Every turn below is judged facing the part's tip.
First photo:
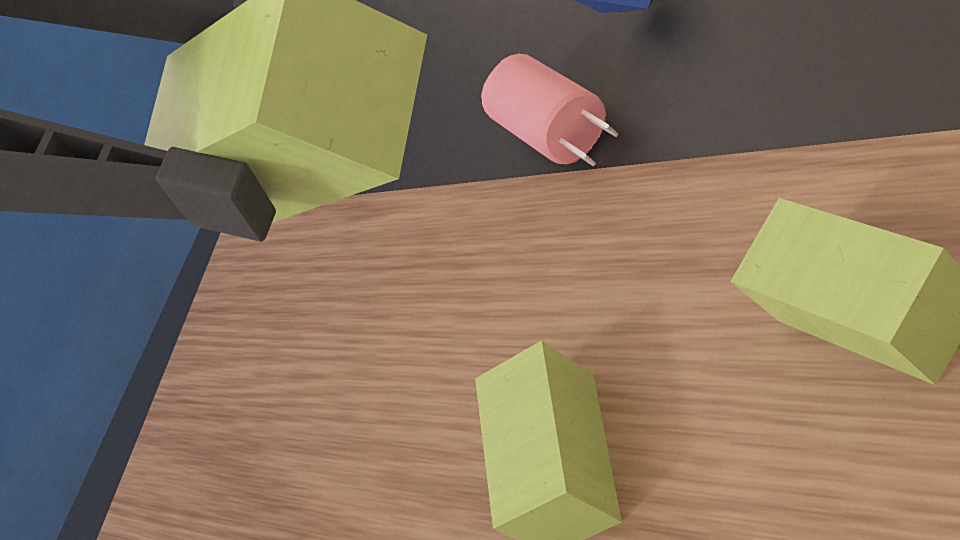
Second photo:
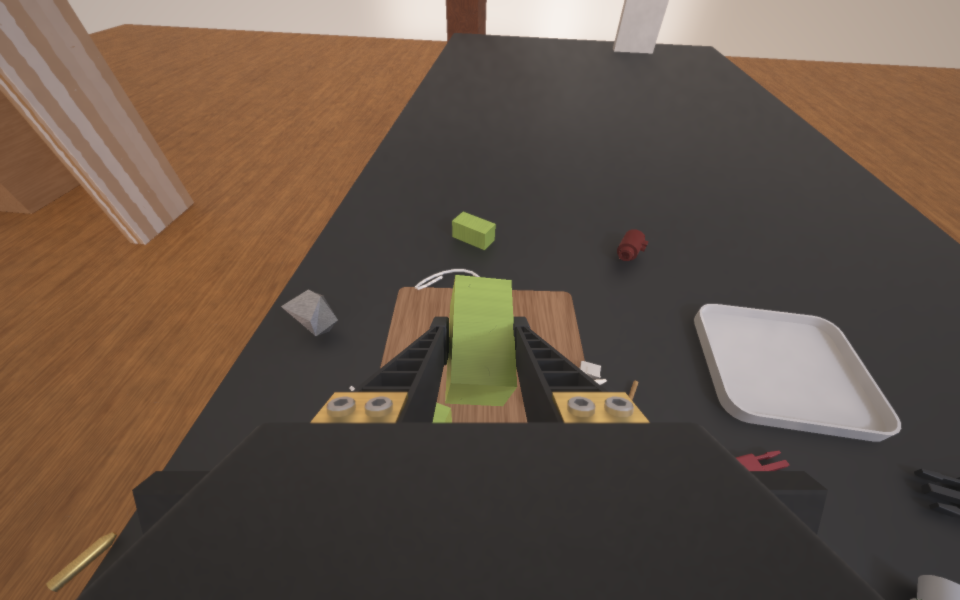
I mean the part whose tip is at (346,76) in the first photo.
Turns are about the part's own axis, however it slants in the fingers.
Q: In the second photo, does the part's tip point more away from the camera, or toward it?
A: Away

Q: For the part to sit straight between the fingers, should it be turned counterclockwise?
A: No

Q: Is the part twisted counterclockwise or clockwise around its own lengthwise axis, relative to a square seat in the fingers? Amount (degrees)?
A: Counterclockwise, 9.3 degrees
